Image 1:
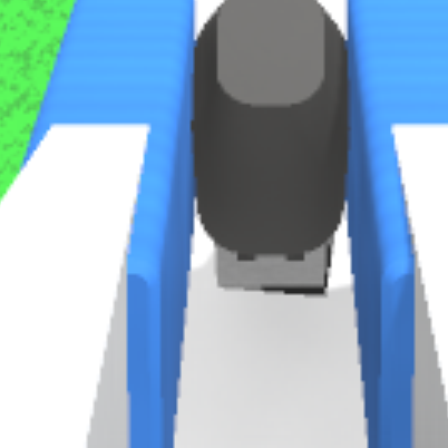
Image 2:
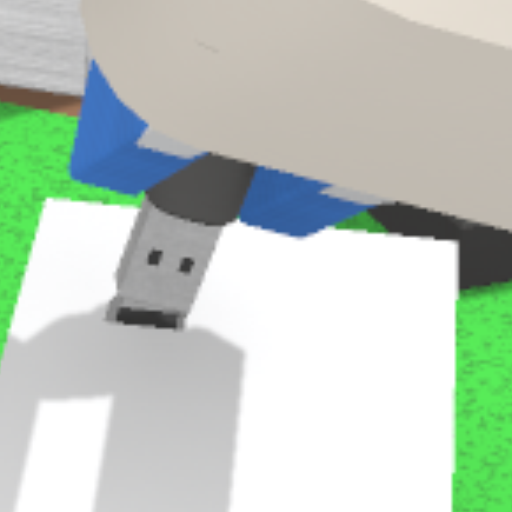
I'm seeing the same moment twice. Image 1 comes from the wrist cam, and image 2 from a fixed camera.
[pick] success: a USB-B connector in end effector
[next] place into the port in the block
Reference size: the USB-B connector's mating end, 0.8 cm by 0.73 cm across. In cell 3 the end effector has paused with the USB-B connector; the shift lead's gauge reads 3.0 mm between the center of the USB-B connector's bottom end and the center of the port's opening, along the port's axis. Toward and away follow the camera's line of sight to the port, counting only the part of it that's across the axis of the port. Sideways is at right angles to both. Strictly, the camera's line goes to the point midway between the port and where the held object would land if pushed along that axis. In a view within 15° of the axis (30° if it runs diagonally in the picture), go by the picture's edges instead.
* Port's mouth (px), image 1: [280, 242]
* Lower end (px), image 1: [270, 240]
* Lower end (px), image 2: [150, 289]
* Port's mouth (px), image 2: [147, 308]
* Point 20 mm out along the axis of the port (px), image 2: [161, 140]
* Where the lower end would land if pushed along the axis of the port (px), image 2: [148, 313]
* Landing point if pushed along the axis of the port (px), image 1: [280, 256]
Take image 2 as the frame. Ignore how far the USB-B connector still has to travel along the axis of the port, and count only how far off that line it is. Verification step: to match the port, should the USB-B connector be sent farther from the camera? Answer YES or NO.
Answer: YES
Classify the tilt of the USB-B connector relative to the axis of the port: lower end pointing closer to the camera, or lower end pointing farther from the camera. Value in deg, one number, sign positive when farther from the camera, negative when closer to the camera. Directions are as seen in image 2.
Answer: -1
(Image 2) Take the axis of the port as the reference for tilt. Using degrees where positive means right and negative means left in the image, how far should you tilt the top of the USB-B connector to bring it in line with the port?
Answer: -14°
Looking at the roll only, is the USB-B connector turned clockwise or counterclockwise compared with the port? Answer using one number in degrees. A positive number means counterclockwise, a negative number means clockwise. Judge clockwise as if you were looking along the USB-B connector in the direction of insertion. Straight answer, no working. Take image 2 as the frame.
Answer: 11
